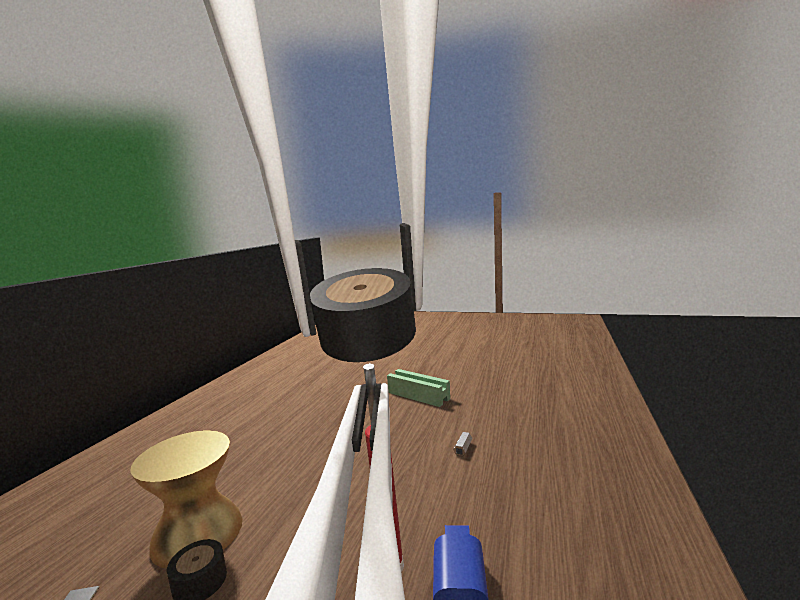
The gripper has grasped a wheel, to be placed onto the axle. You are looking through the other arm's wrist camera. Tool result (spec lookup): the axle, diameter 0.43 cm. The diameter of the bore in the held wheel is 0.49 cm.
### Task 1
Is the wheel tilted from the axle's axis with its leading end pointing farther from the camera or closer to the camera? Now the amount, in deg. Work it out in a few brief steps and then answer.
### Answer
Leading end at [368, 335]
20 mm back along its center line: [360, 288]
If it were straight, that would be at [362, 287]
The difference has a component of 1.2 px closer to the camera
At about 0.9 px/mm, that's 1.2 / 0.9 = 1.3 mm
Its tail end leans asin(1.3 / 20) = 4° that way, so its leading end points farther from the camera
Answer: 4 degrees farther

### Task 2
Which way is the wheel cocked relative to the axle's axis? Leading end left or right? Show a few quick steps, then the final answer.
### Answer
Leading end at [368, 335]
20 mm back along its center line: [360, 288]
If it were straight, that would be at [362, 287]
The difference has a component of 2.5 px left
At about 2.74 px/mm, that's 2.5 / 2.74 = 0.9 mm
Its tail end leans asin(0.9 / 20) = 3° that way, so its leading end points right
Answer: right
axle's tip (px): [368, 366]
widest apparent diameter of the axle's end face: 11 px
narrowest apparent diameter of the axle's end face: 5 px
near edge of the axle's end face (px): [369, 369]
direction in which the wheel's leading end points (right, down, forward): [0.12, 0.90, 0.43]
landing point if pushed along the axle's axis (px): [372, 365]
